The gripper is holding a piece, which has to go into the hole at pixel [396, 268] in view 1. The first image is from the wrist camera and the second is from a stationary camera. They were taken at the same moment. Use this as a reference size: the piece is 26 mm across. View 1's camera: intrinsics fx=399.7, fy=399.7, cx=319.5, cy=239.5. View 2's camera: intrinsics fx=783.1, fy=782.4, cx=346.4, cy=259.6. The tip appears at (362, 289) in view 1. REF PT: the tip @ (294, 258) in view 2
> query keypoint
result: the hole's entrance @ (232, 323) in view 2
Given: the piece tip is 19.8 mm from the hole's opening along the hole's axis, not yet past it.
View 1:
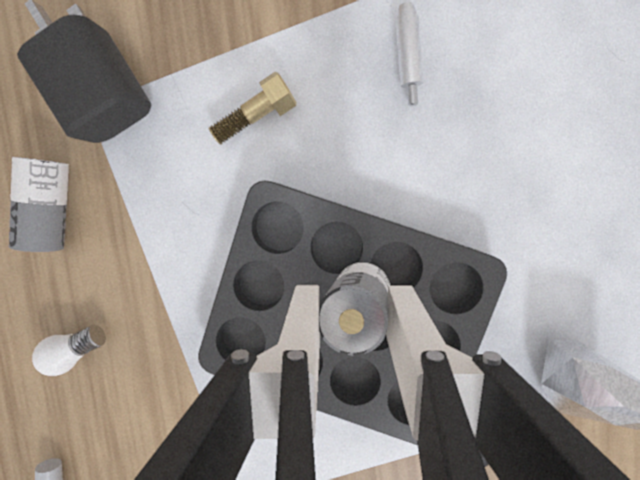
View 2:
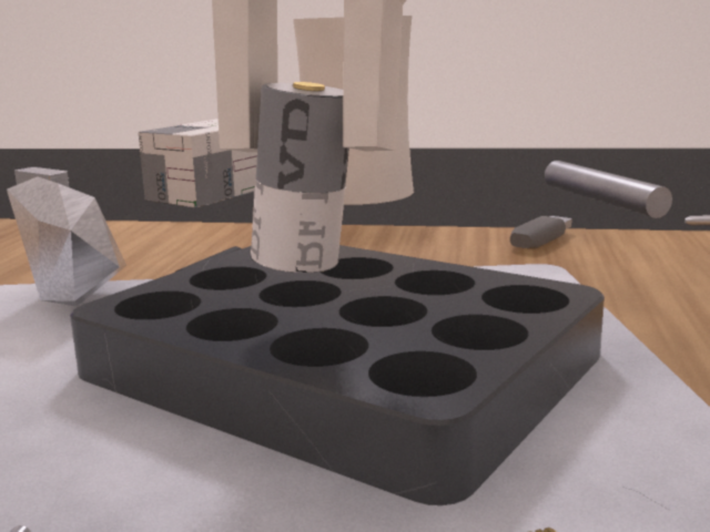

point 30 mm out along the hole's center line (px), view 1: (405, 279)
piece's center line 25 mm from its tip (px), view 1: (358, 302)
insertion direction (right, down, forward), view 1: [0.06, -0.11, 0.99]
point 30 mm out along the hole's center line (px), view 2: (225, 228)
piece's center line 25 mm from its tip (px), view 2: (301, 176)
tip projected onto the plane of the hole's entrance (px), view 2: (297, 320)
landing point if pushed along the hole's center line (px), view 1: (361, 280)
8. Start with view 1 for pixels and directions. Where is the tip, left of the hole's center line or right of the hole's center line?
left
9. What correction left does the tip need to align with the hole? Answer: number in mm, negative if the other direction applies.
-18.5
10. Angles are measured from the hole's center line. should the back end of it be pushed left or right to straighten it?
right
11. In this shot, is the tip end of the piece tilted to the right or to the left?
It's tilted to the right.
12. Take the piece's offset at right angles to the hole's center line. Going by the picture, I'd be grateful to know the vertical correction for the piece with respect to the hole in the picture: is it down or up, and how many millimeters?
Up, 7.0 mm
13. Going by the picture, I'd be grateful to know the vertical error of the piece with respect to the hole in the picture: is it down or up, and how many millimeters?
Down, 7.0 mm
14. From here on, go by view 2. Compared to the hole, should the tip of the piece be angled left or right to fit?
Right.
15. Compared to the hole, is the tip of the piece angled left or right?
Left.
